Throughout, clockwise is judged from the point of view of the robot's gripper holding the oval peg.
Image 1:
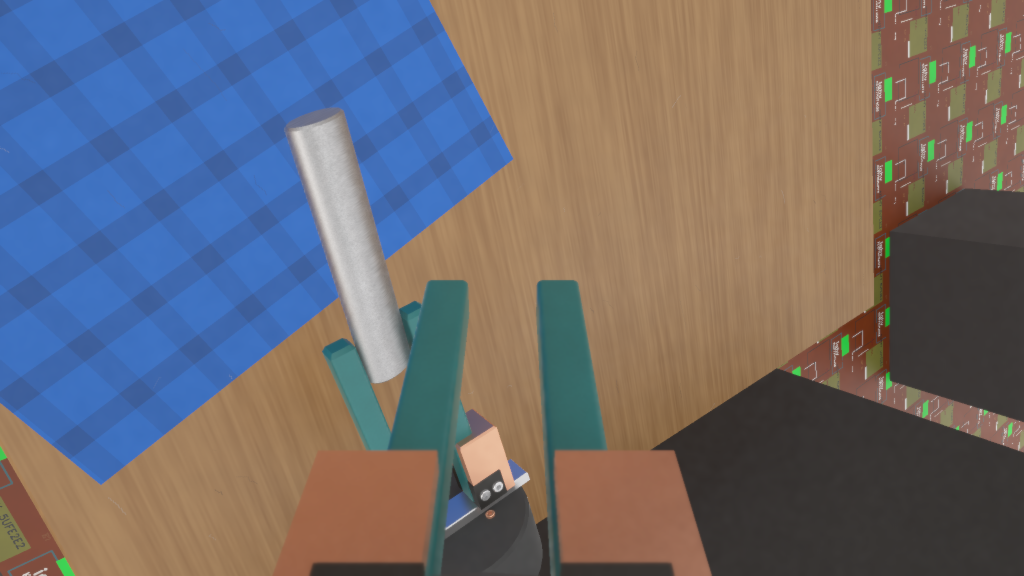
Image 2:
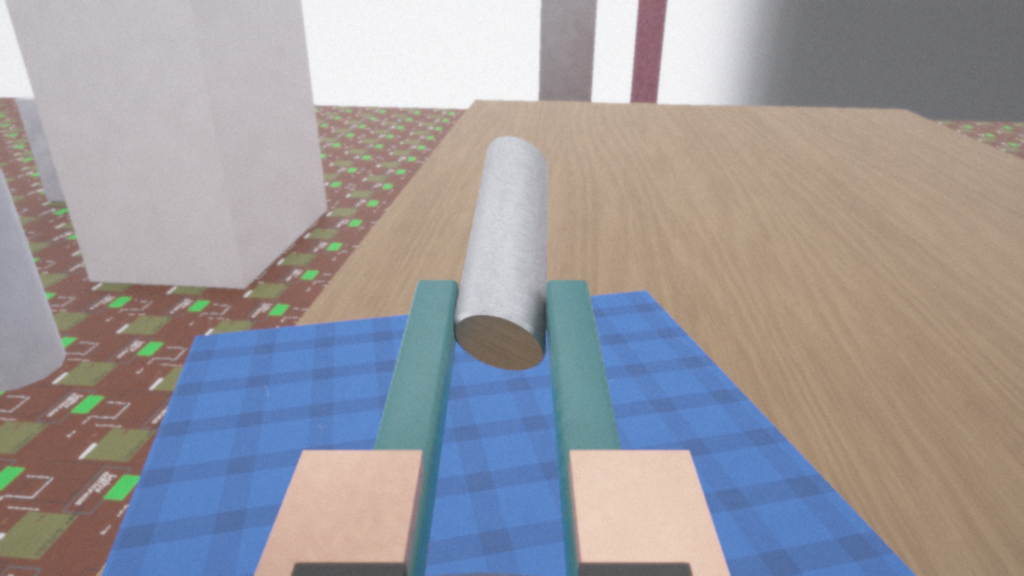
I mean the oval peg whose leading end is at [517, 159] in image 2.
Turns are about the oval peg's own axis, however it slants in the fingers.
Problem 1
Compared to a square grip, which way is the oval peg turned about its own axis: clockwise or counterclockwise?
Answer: Clockwise
